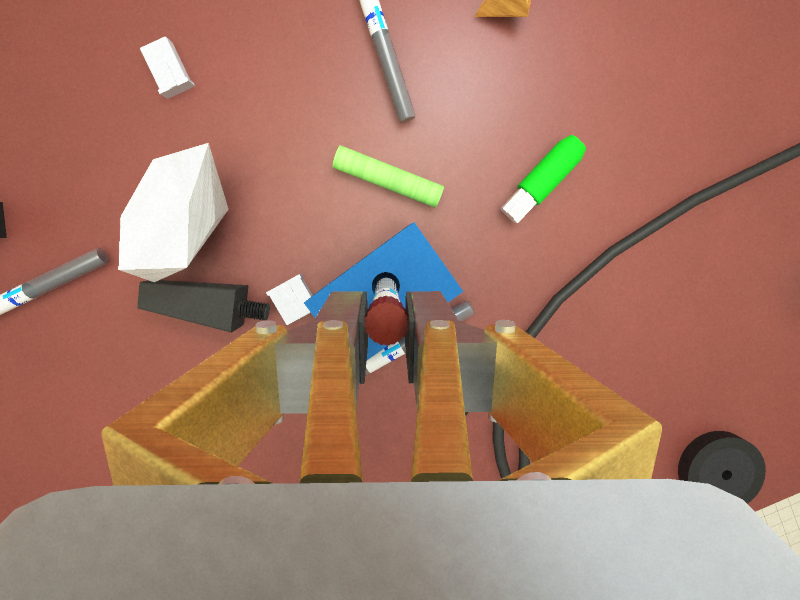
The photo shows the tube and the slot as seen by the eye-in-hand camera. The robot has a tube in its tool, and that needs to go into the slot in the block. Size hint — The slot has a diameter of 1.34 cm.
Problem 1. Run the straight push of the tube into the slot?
Yes. It's lined up and straight, so slide it straight in.
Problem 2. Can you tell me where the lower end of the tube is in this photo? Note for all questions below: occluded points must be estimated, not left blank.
[386, 287]
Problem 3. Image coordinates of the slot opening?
[385, 286]
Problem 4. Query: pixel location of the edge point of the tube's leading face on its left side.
[377, 287]
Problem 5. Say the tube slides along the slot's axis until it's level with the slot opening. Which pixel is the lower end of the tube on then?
[386, 286]
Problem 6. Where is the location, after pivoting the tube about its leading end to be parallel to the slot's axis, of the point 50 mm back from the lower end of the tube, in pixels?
[386, 302]
